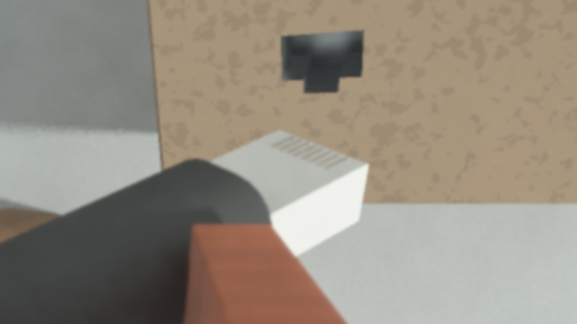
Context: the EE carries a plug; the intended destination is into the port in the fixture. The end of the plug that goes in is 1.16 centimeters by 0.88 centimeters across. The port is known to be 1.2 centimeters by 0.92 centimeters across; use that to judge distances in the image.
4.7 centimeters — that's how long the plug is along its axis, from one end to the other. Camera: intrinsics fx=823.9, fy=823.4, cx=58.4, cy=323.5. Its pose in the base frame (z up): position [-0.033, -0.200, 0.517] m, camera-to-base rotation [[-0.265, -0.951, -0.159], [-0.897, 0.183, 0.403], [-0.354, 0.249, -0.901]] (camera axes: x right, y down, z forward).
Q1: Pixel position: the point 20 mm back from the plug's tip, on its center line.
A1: (186, 241)

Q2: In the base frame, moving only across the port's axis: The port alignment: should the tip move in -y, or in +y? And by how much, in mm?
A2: 2.7 mm +y

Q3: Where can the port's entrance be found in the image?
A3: (321, 56)

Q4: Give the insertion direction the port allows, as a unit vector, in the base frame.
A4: [0.28, -0.07, -0.96]

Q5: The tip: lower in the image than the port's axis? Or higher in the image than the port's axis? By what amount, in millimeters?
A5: 0.6 mm lower

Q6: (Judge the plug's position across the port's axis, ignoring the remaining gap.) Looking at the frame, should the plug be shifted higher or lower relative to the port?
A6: Higher

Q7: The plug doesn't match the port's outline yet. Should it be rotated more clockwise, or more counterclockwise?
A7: It should be rotated more counterclockwise.

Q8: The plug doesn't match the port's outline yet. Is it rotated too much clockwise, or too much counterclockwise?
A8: It's rotated too much clockwise.

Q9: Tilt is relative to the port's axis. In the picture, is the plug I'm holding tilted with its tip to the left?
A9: No

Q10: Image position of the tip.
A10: (319, 173)

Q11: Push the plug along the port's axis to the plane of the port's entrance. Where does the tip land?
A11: (341, 62)

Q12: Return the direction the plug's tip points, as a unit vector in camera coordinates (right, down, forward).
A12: [0.79, -0.41, 0.45]

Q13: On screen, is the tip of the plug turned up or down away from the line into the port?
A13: up

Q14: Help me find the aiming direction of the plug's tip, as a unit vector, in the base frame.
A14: [0.11, -0.60, -0.79]

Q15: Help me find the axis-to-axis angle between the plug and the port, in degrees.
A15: 34
